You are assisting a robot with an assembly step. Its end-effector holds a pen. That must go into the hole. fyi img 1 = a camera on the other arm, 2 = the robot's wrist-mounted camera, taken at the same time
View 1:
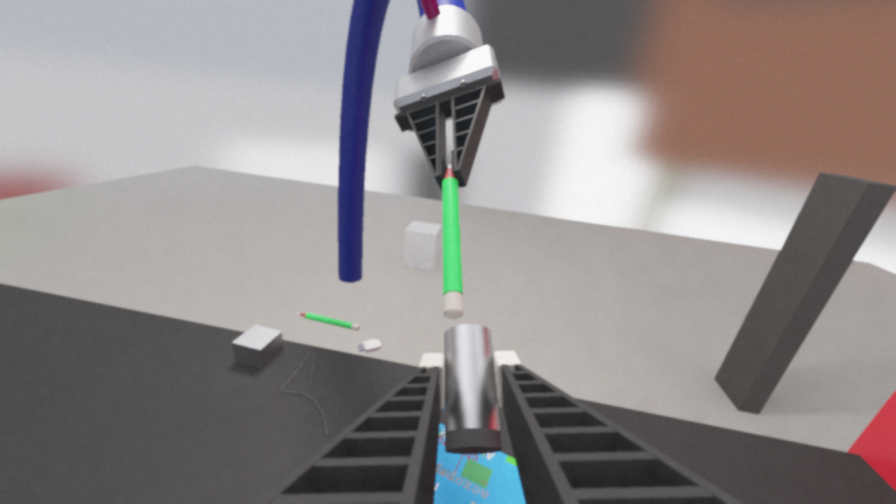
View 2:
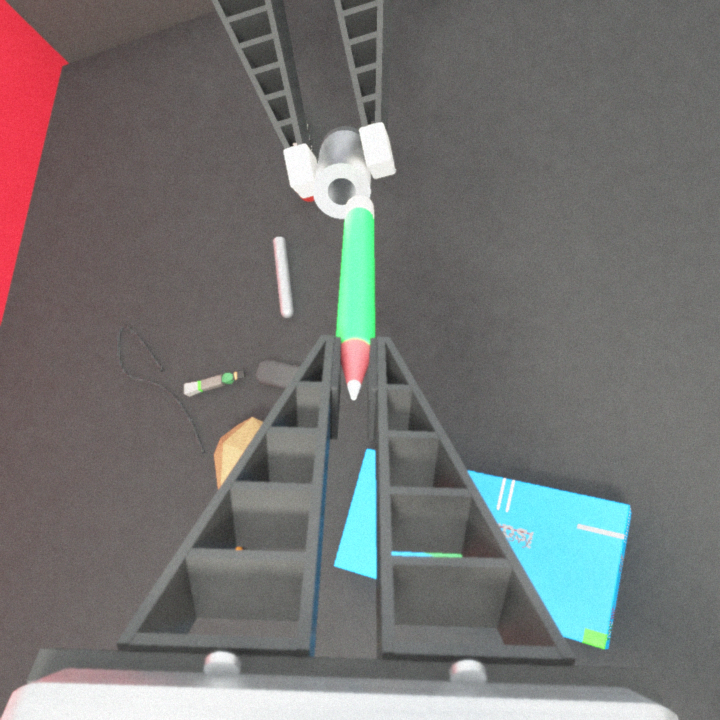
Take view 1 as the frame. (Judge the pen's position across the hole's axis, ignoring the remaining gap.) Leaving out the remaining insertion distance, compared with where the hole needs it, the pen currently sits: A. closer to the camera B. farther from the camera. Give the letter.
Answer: B
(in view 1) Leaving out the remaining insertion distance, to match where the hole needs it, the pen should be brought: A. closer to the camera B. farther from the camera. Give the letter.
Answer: A
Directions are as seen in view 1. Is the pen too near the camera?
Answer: No
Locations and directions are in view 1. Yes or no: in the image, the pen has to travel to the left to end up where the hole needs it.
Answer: No
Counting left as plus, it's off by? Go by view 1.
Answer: 6 mm
